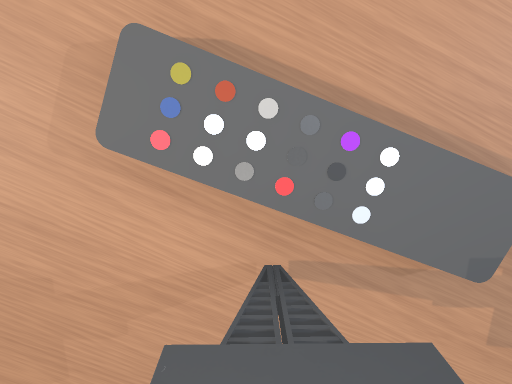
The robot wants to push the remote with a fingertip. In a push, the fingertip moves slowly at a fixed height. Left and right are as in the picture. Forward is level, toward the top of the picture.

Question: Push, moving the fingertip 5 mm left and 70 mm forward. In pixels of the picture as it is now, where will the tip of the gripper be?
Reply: (262, 110)

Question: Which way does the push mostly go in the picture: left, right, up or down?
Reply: up

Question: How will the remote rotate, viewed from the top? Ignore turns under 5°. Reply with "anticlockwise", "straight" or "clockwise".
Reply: clockwise

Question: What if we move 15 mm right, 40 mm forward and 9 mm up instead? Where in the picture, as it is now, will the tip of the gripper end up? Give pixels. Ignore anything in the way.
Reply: (315, 191)
